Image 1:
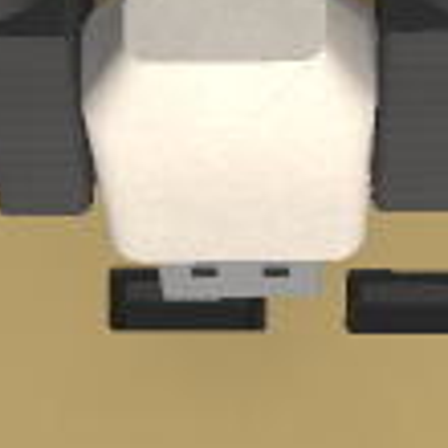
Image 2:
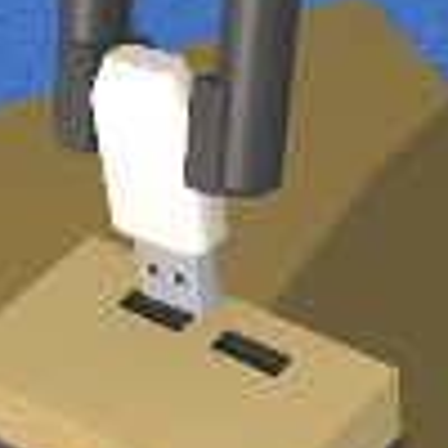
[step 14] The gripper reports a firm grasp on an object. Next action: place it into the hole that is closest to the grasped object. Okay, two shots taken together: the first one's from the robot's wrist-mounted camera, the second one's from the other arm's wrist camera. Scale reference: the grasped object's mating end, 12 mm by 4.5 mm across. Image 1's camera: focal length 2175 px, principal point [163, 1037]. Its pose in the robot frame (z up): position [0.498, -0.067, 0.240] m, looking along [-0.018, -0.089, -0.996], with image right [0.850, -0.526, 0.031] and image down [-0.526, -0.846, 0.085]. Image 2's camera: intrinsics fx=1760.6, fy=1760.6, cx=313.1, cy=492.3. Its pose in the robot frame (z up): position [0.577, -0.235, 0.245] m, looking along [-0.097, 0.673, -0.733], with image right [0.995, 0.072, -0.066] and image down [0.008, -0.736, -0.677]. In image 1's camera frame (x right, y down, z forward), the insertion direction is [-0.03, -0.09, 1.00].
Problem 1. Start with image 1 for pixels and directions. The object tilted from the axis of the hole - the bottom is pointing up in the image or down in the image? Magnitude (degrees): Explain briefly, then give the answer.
Bottom at [242, 269]
30 mm back along its center line: [230, 91]
If it were straight, that would be at [274, 141]
The difference has a component of 51.4 px up in the image
At about 16.56 px/mm, that's 51.4 / 16.56 = 3.1 mm
Its tail end leans asin(3.1 / 30) = 6° that way, so its bottom points down in the image
So: Down, 6°
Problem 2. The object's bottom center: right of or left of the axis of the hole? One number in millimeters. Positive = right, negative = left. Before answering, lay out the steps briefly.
Bottom at [242, 269], hole at [188, 299]
Gap along the axis ≈ 2.6 mm
Pushed straight in, it lands at [240, 279]
Its miss has a component of 51.8 px right
Scale that way ≈ 12.92 px/mm
Offset = 51.8 / 12.92 = 4.0 mm
So: 4.0
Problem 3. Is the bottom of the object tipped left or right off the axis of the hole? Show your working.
Bottom at [242, 269]
30 mm back along its center line: [230, 91]
If it were straight, that would be at [274, 141]
The difference has a component of 44.3 px left
At about 16.01 px/mm, that's 44.3 / 16.01 = 2.8 mm
Its tail end leans asin(2.8 / 30) = 5° that way, so its bottom points right
So: Right
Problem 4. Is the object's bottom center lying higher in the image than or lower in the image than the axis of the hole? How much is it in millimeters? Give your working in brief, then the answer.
Bottom at [242, 269], hole at [188, 299]
Gap along the axis ≈ 2.6 mm
Pushed straight in, it lands at [240, 279]
Its miss has a component of 21.1 px up in the image
Scale that way ≈ 13.26 px/mm
Offset = 21.1 / 13.26 = 1.6 mm
So: Higher, 1.6 mm
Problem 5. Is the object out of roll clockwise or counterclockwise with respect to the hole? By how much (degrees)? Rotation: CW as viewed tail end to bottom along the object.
Clockwise, 1°
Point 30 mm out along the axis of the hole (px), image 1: [208, 180]
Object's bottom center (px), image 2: [181, 299]
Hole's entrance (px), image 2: [156, 309]
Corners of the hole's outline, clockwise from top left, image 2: [116, 304], [136, 287], [197, 314], [177, 333]
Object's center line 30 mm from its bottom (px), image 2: [154, 120]
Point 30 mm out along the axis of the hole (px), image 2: [128, 149]
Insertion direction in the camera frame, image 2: [0.07, 0.68, 0.73]
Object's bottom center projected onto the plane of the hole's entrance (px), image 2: [183, 312]
